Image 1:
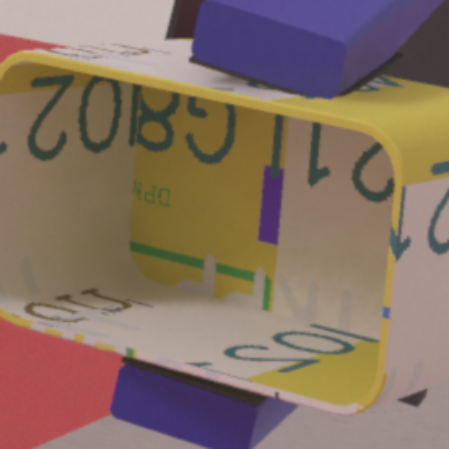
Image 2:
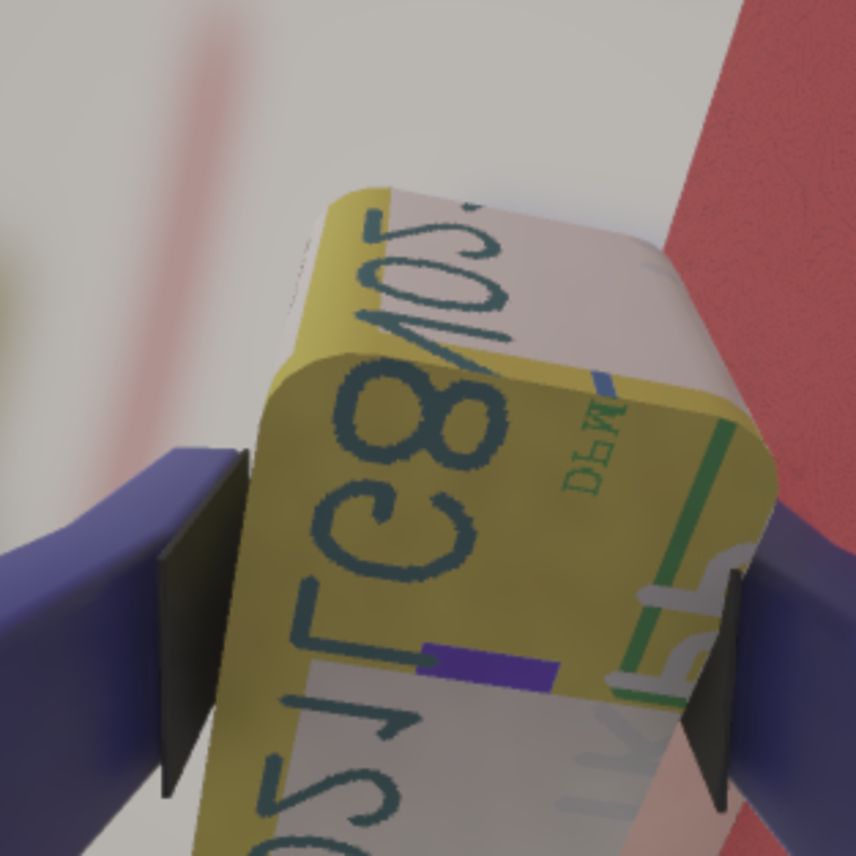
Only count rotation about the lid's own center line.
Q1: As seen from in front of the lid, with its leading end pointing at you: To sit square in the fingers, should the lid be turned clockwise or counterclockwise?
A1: clockwise
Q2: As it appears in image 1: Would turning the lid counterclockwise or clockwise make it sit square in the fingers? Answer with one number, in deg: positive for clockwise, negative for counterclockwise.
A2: +11
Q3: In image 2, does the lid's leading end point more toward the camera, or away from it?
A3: away
